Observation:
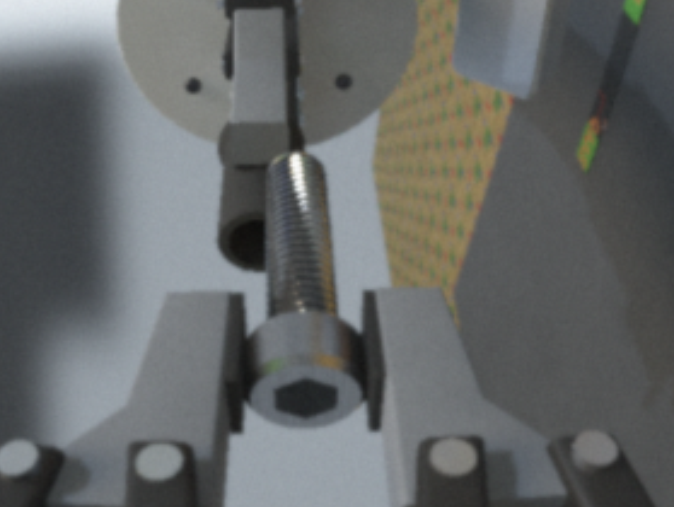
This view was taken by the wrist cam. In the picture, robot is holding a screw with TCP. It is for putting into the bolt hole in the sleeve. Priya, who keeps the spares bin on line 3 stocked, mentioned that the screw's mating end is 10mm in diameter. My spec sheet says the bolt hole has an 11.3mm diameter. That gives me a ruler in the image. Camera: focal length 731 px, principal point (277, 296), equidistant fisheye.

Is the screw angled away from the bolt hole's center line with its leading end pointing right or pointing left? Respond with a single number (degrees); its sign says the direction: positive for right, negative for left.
0
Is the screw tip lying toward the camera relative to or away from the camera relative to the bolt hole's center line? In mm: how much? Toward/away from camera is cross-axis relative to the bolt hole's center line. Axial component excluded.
15.6 mm toward
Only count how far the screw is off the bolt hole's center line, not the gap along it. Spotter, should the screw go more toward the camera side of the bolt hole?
No
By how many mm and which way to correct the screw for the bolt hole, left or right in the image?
6.4 mm left
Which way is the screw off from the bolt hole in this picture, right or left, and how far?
Right, 6.4 mm
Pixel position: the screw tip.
(296, 173)
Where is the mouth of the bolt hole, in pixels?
(259, 243)
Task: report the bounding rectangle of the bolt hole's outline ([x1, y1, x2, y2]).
[228, 219, 290, 265]
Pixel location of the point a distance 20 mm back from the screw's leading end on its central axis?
(300, 257)
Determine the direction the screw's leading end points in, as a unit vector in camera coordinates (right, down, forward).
[-0.01, -0.73, 0.69]
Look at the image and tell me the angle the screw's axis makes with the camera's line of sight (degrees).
37
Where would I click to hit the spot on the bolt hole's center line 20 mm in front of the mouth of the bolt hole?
(257, 327)
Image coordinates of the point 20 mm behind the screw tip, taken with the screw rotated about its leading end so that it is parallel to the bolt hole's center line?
(299, 256)
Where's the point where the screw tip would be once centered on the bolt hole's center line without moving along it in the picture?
(259, 244)
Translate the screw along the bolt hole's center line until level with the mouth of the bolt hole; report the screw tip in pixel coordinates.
(296, 173)
